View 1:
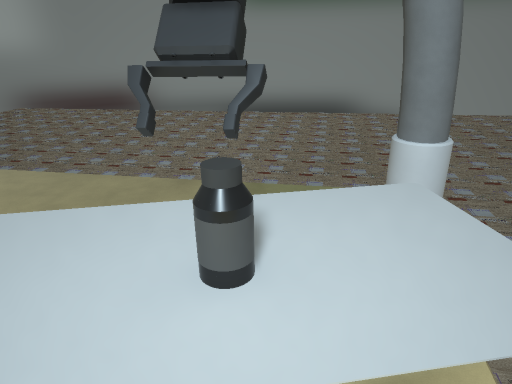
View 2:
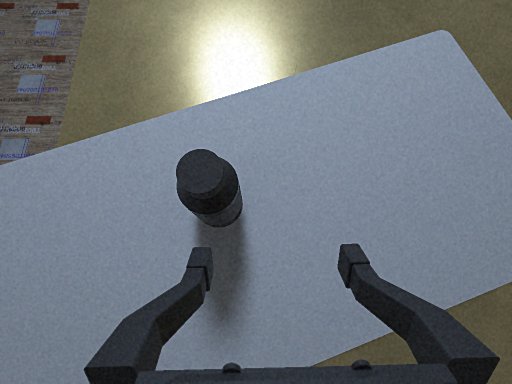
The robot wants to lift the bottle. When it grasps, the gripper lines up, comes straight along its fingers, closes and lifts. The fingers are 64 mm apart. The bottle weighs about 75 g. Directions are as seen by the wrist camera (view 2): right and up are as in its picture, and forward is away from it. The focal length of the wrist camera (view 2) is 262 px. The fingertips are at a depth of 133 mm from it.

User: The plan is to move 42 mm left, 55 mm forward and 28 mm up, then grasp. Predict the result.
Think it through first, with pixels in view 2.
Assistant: Open fingertips: [166, 201] and [255, 199]
Their height above the table: 50 mm
Way in: clear.
The fingers overlap it by 19 mm from their tips.
Width at the pads: 40 mm
Once gripped, the pads press on it about 10° from head-on.
Weight: about 75 g
Center of mass: [212, 192]
The pads can hold that.
Answer: It's held firmly, and lifts cleanly.
